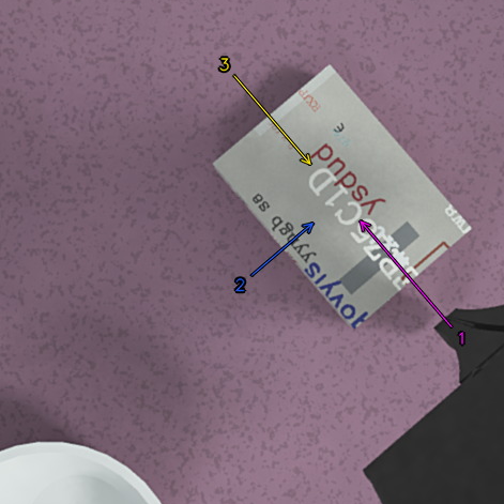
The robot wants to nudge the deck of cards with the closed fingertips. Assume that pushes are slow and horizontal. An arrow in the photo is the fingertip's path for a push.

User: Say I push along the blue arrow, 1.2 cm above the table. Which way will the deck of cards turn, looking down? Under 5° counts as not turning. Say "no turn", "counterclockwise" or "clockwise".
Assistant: no turn
